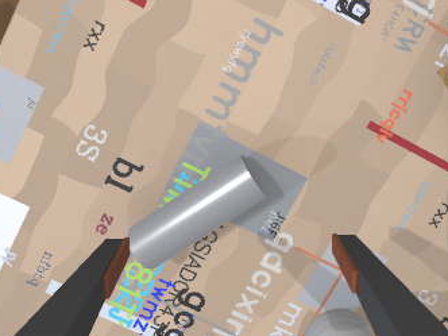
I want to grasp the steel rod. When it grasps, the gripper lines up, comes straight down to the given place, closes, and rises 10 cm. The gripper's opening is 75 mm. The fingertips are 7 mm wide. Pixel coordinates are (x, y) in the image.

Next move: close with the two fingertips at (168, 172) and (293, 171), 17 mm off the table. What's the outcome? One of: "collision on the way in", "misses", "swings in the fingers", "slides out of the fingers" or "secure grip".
slides out of the fingers
